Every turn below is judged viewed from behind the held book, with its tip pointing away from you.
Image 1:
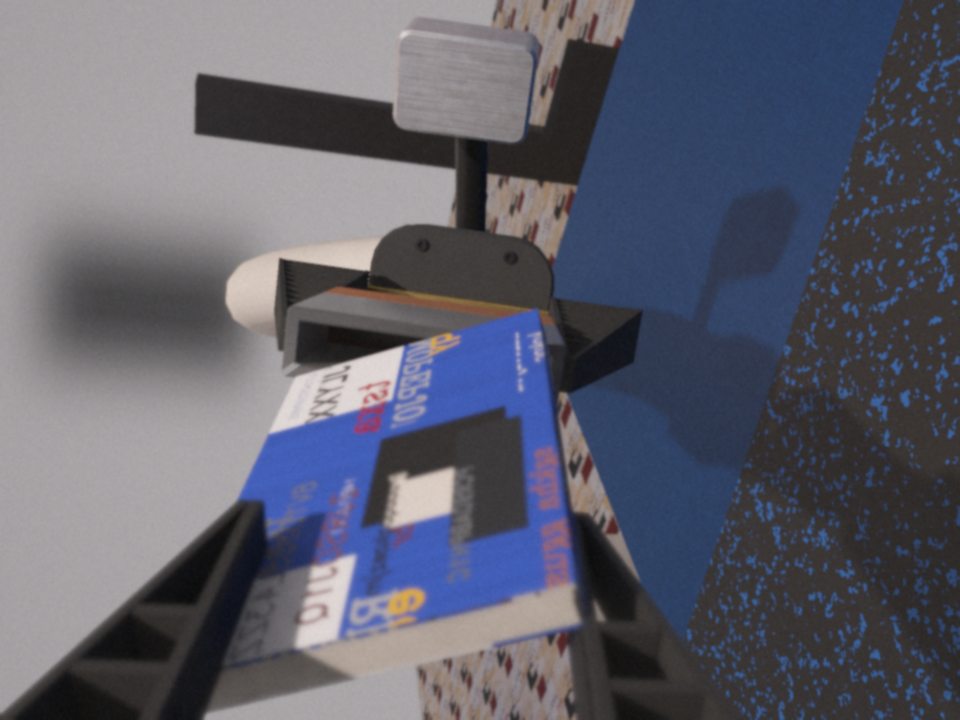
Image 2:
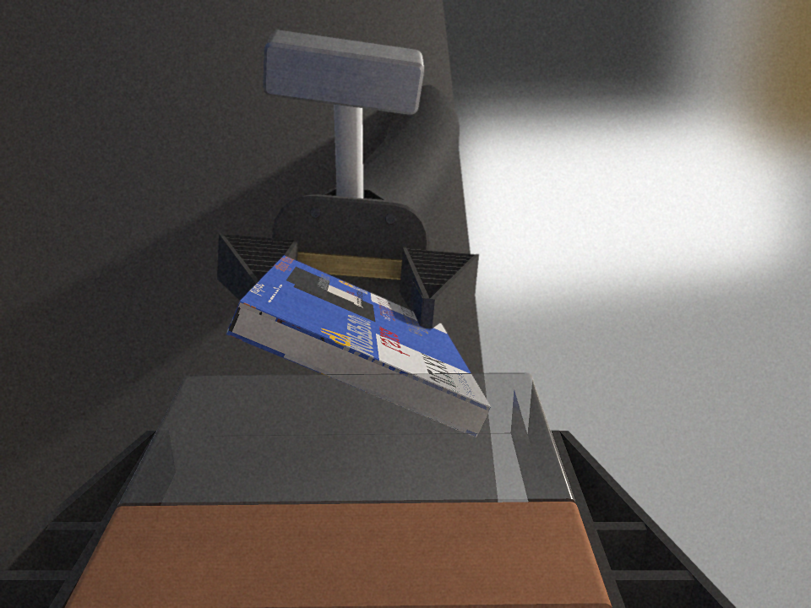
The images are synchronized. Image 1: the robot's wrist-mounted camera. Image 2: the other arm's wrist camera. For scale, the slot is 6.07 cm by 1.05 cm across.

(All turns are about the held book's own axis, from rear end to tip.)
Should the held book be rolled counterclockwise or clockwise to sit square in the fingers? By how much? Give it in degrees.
Clockwise, 19.5°
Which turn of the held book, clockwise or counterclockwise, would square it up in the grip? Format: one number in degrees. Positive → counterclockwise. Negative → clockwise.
-19.5
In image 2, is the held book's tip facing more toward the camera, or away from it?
Toward
